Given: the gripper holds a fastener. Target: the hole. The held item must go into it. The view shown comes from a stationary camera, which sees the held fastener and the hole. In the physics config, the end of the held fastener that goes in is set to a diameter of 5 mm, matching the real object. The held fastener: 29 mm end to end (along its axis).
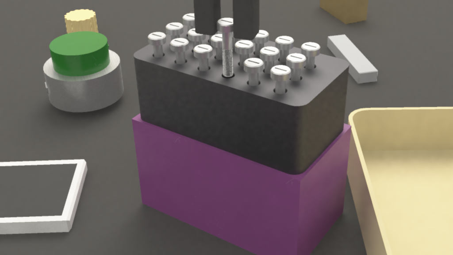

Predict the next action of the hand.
It's lined up and straight, so push it straight in.
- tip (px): (228, 74)
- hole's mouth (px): (228, 75)
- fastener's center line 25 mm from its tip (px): (226, 28)
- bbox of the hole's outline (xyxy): [222, 72, 234, 78]
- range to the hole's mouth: 31.3 cm
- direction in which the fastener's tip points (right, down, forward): [0.02, 0.85, 0.53]
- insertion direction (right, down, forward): [0.02, 0.84, 0.54]
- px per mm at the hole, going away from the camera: 0.9
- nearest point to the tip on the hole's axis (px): (228, 74)
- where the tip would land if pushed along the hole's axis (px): (228, 75)
